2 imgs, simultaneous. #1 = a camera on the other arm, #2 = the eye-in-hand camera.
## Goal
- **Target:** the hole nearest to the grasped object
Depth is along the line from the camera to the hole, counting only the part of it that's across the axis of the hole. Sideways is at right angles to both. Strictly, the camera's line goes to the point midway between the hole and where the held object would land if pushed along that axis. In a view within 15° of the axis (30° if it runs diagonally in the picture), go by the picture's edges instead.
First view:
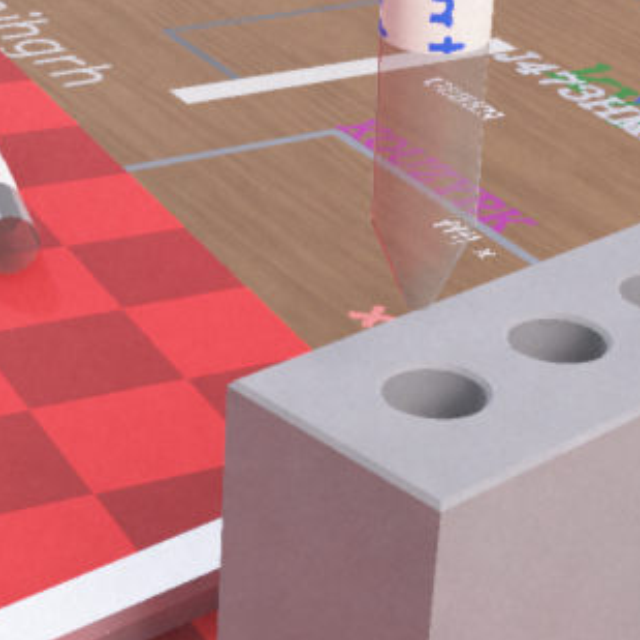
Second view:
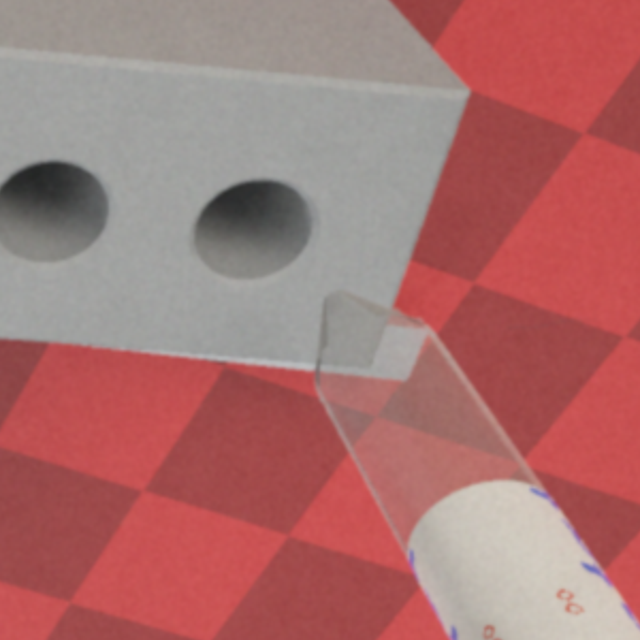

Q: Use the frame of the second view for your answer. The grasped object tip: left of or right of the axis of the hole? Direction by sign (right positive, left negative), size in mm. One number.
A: 3.9
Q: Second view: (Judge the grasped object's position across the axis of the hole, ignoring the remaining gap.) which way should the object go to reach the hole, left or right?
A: left
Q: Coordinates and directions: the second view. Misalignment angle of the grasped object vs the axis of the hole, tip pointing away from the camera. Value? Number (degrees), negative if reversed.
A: -1
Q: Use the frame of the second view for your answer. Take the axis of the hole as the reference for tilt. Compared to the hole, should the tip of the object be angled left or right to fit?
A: Right.
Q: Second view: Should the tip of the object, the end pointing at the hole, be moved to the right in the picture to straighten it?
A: Yes
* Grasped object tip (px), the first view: (418, 304)
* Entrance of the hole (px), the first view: (434, 389)
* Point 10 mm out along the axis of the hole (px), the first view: (441, 308)
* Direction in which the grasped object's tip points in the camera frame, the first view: [-0.05, 0.88, 0.48]
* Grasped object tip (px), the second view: (337, 302)
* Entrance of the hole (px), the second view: (254, 234)
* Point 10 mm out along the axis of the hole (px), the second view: (282, 290)
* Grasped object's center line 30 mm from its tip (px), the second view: (481, 533)
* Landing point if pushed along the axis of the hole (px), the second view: (299, 232)
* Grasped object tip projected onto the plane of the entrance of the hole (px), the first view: (410, 403)
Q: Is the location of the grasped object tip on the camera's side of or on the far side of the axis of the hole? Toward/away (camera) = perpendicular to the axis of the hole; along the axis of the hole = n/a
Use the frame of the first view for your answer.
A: Camera's side
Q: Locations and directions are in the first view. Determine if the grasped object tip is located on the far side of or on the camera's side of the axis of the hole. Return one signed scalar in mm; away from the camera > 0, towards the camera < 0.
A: -3.7
